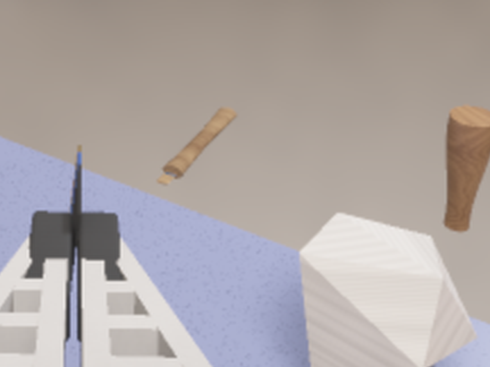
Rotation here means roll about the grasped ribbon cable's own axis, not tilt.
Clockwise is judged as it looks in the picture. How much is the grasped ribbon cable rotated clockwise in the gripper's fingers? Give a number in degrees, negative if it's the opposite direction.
6.3

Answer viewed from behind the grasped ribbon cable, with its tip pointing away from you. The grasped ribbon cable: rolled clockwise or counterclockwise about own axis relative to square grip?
Clockwise

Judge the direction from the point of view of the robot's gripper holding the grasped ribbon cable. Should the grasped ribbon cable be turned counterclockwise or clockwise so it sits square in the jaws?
Counterclockwise
